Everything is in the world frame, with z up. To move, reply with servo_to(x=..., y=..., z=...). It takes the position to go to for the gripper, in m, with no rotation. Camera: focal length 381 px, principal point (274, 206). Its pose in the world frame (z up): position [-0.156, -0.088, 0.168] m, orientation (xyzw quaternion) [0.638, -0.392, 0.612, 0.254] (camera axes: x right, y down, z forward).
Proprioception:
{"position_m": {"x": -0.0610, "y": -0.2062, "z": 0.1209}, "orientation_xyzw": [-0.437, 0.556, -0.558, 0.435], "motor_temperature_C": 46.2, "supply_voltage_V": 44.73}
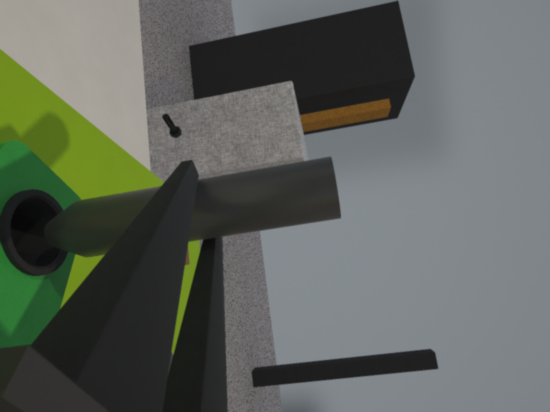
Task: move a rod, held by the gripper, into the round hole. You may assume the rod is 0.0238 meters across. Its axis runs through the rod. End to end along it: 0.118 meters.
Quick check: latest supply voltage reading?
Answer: 44.73 V
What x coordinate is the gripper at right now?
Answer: -0.0610
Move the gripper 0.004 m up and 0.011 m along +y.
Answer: servo_to(x=-0.0610, y=-0.1952, z=0.1249)
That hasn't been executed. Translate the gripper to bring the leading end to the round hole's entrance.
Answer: servo_to(x=-0.0587, y=-0.2065, z=0.1143)
